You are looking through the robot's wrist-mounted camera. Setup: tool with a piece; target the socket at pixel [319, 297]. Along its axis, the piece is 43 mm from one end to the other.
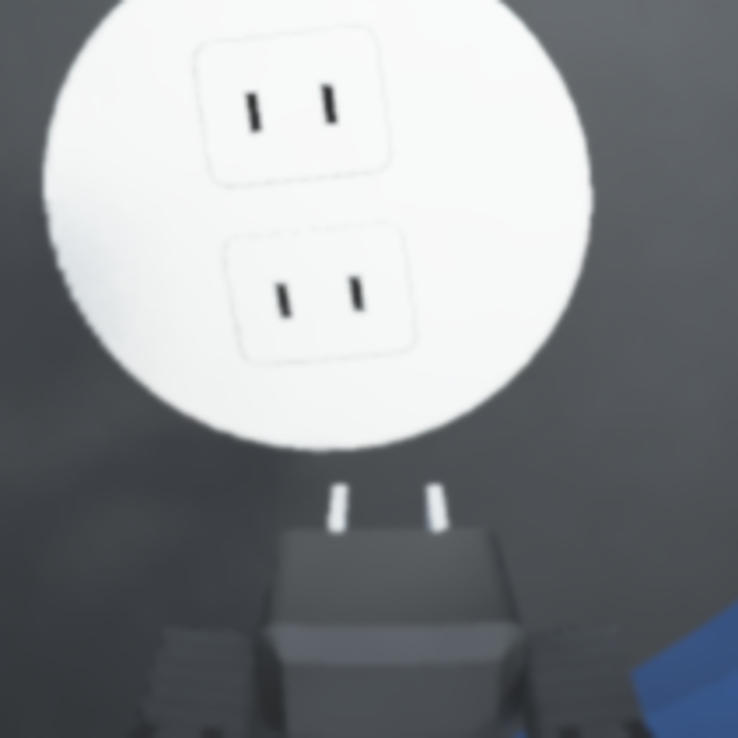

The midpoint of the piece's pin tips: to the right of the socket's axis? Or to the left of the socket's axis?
Right

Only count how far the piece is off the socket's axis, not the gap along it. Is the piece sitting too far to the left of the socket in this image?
No

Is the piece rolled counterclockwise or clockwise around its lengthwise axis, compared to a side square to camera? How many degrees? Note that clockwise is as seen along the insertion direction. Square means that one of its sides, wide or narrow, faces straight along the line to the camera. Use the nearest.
Clockwise, 0.7°

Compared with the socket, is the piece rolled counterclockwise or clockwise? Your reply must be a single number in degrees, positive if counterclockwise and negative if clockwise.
-7.1

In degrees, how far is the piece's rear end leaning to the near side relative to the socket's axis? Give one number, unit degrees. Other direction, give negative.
7.8

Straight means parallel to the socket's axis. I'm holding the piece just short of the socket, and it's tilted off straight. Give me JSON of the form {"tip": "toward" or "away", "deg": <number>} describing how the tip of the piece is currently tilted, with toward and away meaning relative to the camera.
{"tip": "away", "deg": 7.8}

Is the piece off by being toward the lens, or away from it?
Away from the lens, 17 mm.

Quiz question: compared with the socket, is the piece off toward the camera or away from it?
Away from it

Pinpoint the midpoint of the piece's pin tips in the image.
[387, 504]

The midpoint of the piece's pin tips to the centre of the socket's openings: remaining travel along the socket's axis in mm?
36 mm

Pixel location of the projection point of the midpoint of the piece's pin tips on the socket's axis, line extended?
[298, 396]

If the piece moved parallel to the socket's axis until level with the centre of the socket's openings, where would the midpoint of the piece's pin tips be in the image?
[387, 387]
